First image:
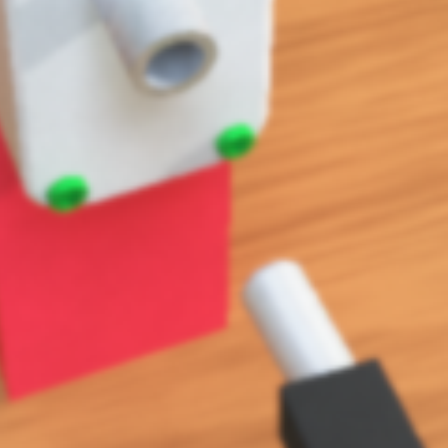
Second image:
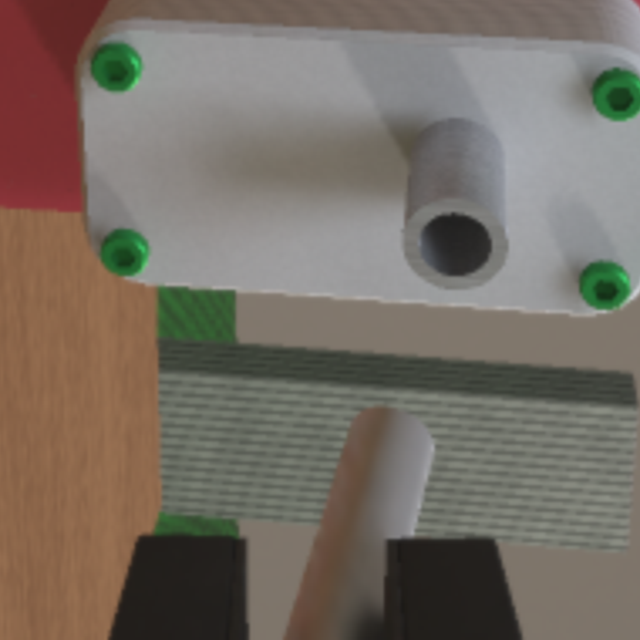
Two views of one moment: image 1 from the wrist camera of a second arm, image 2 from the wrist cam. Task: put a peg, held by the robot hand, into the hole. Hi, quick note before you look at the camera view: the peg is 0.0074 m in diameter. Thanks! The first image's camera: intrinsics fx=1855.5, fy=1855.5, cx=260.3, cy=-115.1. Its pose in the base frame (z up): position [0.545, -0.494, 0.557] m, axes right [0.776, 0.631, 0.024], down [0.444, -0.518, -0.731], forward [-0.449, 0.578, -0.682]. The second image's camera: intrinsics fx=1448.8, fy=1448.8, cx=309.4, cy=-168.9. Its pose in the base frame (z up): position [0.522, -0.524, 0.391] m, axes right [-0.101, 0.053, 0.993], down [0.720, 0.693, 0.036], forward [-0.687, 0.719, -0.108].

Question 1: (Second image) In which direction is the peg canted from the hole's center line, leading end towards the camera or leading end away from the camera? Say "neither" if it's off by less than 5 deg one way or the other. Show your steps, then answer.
If it were straight, the peg would be seen about 40° from end-on
It's seen about 47° from end-on
Its tail end leans 47 - 40 = 7° away from the camera, so its leading end points towards the camera
So: towards
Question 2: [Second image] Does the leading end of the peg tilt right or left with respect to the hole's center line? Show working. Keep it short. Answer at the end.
Leading end at x=393, y=431
20 mm back along its center line: x=337, y=635
If it were straight, that would be at x=377, y=622
The difference has a component of 39.8 px left
At about 13.65 px/mm, that's 39.8 / 13.65 = 2.9 mm
Its tail end leans asin(2.9 / 20) = 8° that way, so its leading end points right
So: right
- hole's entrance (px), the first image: x=174, y=64
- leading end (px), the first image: x=266, y=276
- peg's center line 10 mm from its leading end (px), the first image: x=309, y=353
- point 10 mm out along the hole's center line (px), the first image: x=205, y=125
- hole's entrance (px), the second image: x=455, y=244
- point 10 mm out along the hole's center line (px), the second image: x=453, y=303
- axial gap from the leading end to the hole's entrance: 28.8 mm
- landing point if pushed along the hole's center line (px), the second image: x=409, y=240
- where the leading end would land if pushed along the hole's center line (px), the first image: x=174, y=90
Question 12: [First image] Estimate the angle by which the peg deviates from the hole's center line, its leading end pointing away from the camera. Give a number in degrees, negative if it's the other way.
-10
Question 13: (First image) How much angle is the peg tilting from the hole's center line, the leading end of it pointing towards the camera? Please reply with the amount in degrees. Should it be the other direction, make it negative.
10
